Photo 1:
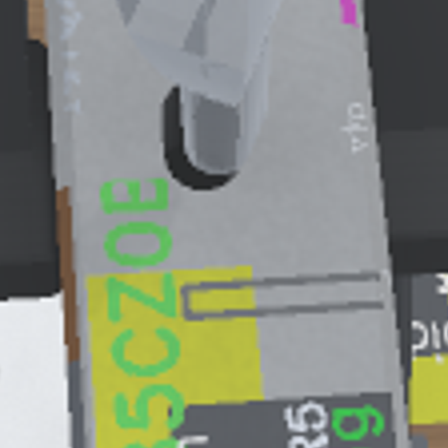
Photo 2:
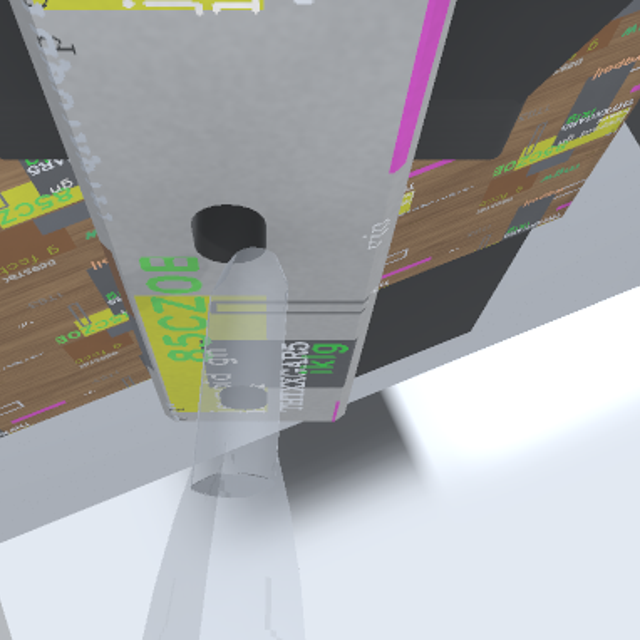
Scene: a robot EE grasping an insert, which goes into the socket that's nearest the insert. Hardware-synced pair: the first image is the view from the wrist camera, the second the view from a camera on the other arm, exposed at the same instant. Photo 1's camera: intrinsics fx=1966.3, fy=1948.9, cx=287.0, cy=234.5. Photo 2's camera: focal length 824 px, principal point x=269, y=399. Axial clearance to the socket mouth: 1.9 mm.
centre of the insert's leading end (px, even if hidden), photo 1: x=226, y=136
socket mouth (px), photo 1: x=201, y=134
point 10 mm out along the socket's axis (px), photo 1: x=208, y=83
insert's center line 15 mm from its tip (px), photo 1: x=224, y=55
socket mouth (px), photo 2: x=229, y=235
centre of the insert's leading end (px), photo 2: x=250, y=263
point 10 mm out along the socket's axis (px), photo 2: x=227, y=359
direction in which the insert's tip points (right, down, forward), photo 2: [0.07, -0.94, 0.34]
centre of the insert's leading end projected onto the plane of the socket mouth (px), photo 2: x=250, y=242
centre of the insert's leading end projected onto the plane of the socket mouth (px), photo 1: x=224, y=144

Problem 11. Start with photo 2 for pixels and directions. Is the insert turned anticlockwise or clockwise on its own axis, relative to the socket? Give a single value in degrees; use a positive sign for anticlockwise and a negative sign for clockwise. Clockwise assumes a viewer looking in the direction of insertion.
-26

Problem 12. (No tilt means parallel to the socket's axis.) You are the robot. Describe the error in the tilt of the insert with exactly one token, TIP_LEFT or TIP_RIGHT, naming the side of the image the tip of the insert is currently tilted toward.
TIP_RIGHT

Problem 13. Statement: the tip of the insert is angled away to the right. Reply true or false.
true

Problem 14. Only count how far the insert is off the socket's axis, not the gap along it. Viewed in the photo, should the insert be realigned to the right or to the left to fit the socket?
Left

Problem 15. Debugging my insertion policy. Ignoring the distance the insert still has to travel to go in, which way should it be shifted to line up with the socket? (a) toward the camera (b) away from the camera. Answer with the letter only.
a

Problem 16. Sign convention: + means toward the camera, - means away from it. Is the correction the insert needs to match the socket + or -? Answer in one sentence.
The correction is +.

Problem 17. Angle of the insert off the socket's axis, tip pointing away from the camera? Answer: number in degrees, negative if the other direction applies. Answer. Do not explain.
0
